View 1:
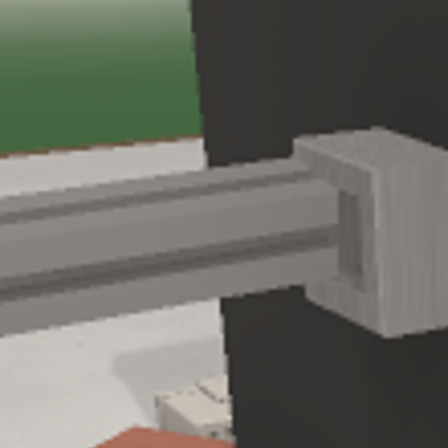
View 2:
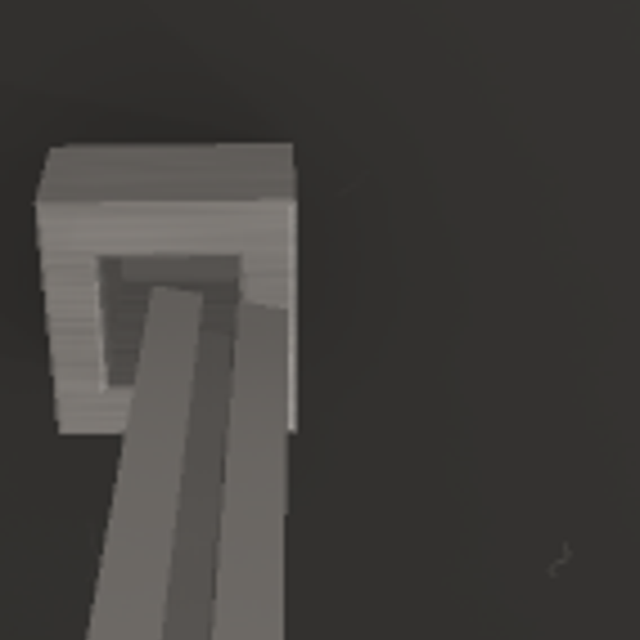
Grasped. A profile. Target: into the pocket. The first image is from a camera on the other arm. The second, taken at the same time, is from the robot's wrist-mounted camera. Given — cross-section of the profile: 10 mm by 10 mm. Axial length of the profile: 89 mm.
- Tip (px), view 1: (317, 217)
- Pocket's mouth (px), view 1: (337, 237)
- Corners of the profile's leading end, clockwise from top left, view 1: (296, 156), (338, 191), (338, 277), (297, 241)
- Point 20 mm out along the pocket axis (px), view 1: (170, 262)
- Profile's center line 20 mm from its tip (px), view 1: (144, 244)
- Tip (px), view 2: (209, 360)
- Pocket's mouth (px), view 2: (170, 325)
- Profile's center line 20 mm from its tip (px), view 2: (195, 494)
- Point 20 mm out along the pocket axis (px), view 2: (157, 460)
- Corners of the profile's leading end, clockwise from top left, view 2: (152, 285), (288, 309), (263, 430), (134, 408)
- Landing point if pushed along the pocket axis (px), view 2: (210, 341)
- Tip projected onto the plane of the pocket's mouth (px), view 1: (341, 213)
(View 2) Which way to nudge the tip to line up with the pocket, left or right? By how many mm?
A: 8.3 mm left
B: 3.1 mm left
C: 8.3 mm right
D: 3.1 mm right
B
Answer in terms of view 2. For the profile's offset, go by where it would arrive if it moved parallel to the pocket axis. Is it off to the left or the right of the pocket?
right
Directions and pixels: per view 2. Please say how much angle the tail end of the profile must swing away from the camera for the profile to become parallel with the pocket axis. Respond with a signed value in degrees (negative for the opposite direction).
1.5
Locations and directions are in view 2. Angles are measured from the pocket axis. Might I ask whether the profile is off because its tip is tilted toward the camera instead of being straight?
No
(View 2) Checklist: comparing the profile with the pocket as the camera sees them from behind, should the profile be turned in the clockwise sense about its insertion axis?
No
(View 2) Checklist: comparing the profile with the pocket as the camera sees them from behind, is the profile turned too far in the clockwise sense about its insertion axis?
Yes
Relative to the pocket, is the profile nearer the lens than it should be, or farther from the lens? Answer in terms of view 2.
Farther
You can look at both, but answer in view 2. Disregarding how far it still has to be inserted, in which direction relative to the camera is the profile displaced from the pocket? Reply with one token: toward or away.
away
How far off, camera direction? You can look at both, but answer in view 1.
2.2 mm too close to the camera.
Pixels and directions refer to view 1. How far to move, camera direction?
2.2 mm away from the camera.
